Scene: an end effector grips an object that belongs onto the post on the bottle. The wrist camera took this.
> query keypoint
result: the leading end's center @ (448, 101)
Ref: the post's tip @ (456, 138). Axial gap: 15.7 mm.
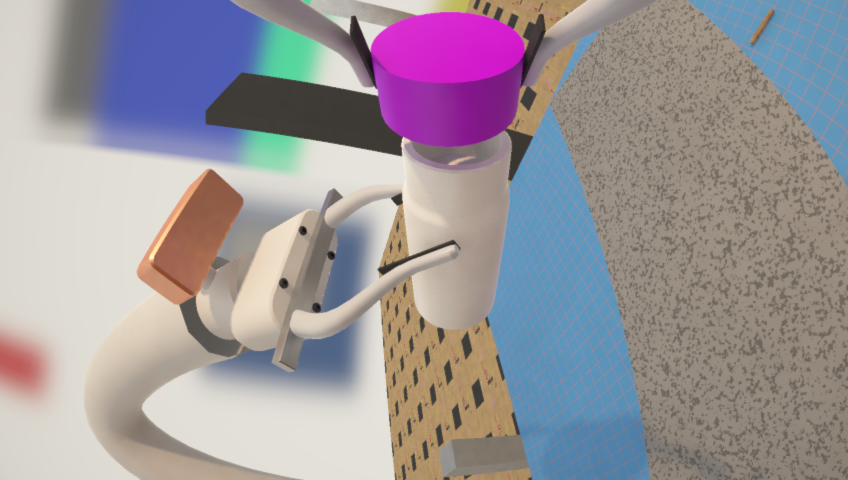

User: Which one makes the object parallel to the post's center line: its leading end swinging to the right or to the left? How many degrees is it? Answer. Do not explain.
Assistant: 0 degrees

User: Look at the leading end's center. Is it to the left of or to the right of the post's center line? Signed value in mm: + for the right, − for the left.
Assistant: -2.5

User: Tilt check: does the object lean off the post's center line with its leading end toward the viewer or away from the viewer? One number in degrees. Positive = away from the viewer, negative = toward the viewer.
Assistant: 10

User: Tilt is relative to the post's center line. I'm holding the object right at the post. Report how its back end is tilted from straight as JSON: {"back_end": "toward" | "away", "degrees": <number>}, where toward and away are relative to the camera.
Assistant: {"back_end": "toward", "degrees": 10}

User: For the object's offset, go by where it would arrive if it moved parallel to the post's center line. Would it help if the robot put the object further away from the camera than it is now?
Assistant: Yes
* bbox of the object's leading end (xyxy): [380, 66, 517, 147]
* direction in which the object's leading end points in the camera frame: [0.05, 0.53, 0.84]
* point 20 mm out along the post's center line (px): (456, 85)
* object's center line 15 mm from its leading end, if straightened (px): (448, 57)
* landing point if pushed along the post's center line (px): (449, 142)
